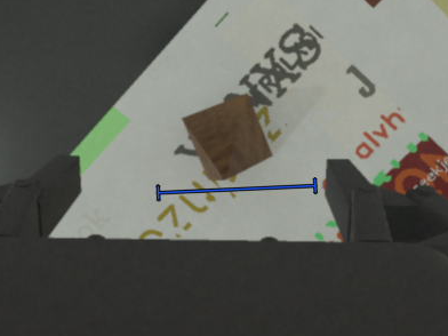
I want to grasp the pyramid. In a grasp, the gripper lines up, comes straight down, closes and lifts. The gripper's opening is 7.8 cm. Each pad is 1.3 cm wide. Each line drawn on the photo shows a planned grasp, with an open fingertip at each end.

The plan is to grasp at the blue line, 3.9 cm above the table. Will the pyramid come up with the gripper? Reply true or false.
false
